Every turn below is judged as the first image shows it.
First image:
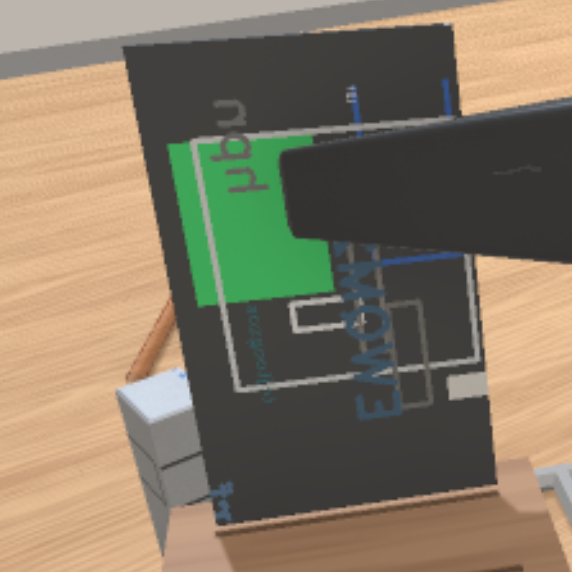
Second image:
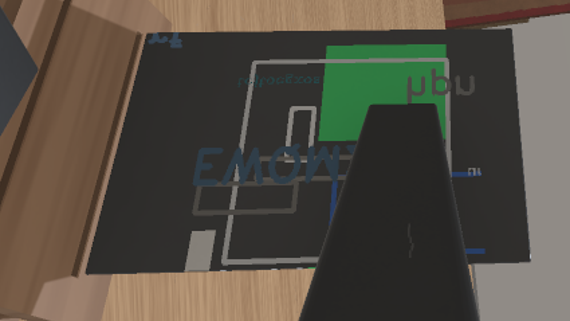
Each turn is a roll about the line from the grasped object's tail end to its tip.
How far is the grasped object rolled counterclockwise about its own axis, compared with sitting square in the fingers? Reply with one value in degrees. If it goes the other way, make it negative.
22
